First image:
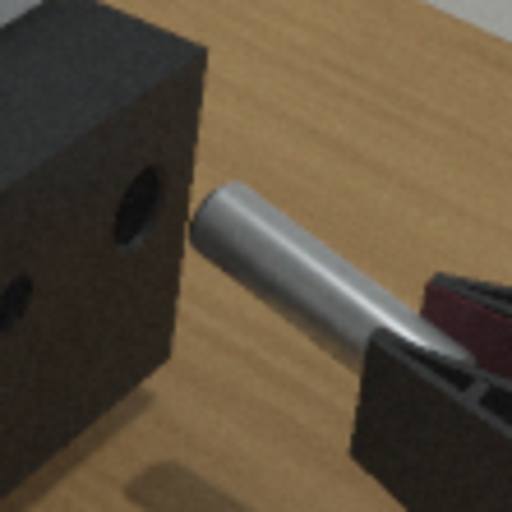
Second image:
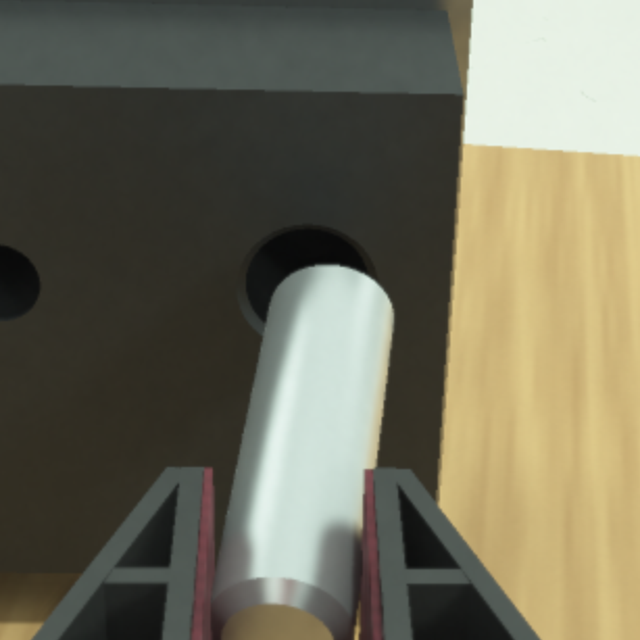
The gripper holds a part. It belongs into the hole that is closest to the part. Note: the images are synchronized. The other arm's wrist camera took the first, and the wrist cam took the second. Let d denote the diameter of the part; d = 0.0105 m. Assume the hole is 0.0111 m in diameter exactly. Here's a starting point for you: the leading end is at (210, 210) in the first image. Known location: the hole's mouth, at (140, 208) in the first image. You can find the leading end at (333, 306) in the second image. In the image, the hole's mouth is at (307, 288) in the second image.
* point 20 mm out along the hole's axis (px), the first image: (273, 272)
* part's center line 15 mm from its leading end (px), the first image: (301, 279)
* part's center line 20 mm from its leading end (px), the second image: (307, 464)
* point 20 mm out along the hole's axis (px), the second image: (308, 404)
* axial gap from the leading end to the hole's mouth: 8.9 mm
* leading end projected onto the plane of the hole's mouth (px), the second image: (331, 258)
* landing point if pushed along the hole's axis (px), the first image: (151, 182)
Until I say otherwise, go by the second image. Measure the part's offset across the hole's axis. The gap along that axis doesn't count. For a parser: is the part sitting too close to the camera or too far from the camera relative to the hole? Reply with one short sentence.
It is too close to the camera.
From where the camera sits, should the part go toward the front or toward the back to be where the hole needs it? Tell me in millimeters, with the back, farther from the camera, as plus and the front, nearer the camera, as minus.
+2.9 mm
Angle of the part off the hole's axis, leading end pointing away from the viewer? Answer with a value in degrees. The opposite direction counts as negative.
-9
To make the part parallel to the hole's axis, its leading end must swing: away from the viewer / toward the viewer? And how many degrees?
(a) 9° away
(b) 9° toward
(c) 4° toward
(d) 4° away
a
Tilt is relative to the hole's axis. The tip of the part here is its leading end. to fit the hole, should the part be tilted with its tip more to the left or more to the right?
left
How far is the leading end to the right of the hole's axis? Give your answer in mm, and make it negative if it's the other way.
2.2
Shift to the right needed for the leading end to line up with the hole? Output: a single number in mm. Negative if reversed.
-2.2
